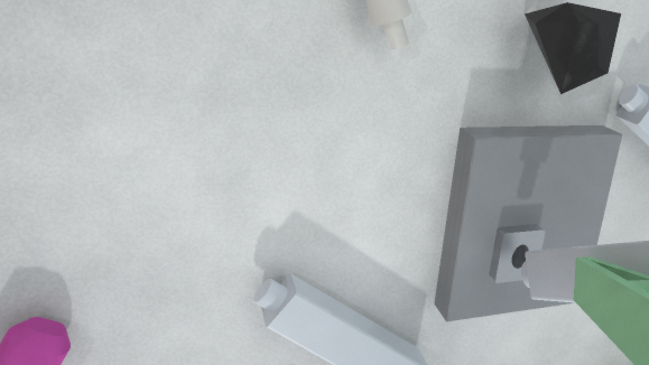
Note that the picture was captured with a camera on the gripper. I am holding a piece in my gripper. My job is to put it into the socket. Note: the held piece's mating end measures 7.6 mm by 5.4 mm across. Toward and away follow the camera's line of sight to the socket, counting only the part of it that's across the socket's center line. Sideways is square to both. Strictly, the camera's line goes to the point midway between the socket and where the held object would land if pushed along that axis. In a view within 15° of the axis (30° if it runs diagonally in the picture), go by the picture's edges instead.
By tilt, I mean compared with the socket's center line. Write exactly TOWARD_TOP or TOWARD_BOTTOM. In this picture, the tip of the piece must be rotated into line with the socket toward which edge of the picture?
TOWARD_TOP
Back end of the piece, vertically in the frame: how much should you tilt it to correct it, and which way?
27°, down
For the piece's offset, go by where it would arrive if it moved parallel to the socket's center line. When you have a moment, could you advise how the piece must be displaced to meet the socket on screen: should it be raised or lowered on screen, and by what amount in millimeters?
Raised, 2 mm
